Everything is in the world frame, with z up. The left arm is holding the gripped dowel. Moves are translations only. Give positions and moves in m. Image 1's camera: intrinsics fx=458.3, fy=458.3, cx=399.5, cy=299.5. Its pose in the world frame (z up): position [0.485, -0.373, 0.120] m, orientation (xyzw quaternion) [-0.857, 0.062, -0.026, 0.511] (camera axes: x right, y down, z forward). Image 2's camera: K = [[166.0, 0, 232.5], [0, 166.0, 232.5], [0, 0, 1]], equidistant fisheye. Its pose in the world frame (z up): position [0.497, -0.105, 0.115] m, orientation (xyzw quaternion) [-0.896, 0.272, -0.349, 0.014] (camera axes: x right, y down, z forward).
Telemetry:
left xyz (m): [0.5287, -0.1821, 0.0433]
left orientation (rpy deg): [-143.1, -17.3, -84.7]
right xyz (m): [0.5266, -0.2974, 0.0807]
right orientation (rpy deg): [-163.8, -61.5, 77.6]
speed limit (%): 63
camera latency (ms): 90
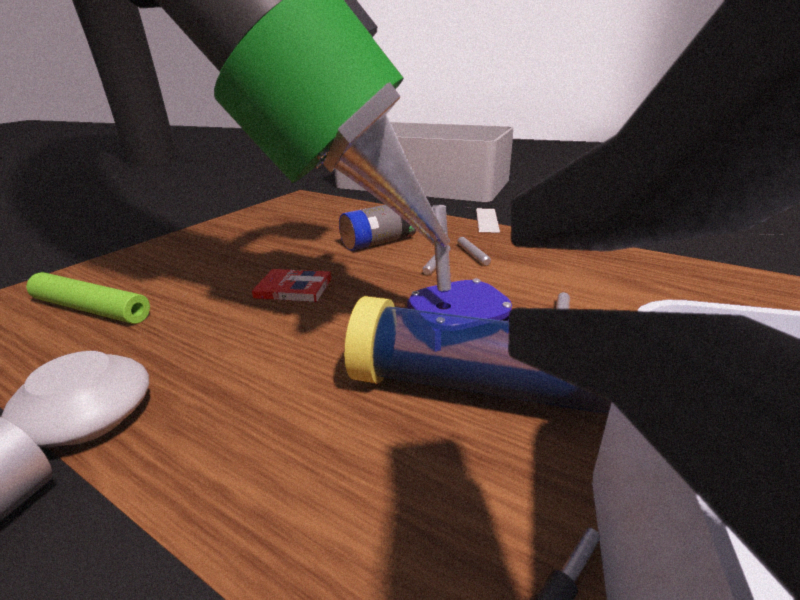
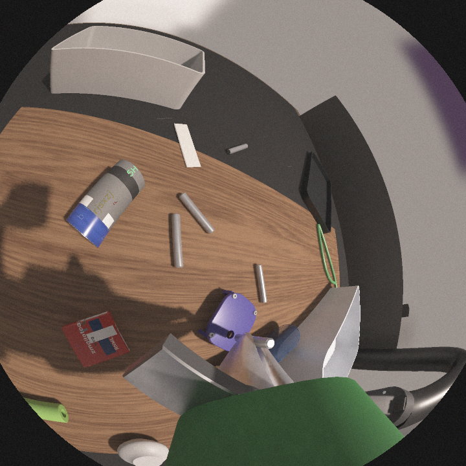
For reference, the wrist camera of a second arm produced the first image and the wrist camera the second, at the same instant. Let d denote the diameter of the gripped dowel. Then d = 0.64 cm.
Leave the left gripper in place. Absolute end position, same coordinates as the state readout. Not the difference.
[0.5287, -0.1821, 0.0433]

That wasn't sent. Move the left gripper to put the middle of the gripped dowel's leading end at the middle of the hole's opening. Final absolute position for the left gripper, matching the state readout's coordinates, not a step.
[0.5287, -0.1814, 0.0352]
